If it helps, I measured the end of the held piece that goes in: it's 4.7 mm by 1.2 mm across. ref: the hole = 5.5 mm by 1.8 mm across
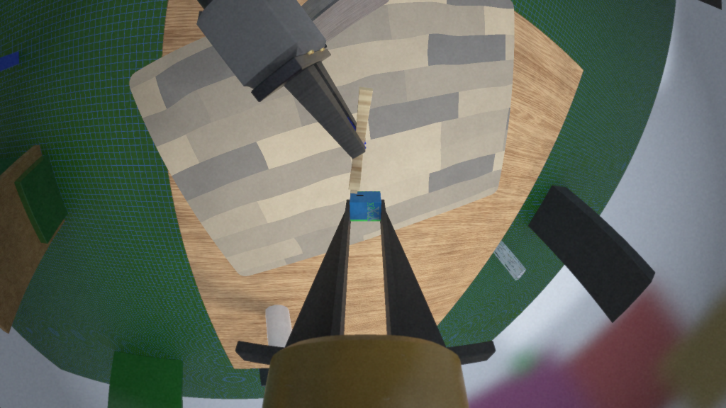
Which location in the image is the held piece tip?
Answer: [353, 192]
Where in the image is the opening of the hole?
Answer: [359, 195]
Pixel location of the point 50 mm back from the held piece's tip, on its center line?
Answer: [362, 120]
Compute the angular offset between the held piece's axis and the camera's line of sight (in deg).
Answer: 55 degrees
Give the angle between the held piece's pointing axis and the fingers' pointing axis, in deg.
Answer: 39 degrees
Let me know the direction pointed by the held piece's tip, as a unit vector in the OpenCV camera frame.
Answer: [-0.12, 0.80, 0.59]
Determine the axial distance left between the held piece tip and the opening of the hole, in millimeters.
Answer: 3.1 mm
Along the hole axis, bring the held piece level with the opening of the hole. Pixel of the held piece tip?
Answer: [353, 196]
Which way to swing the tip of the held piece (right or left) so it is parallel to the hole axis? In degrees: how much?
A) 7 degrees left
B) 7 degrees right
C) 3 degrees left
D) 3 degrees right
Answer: B
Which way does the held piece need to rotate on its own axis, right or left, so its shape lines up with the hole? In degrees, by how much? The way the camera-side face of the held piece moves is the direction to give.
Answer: Unclear from this view: probably between 22 degrees left and 36 degrees right. I'd look again from closer, or from another side.
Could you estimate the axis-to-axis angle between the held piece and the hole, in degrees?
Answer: 7 degrees
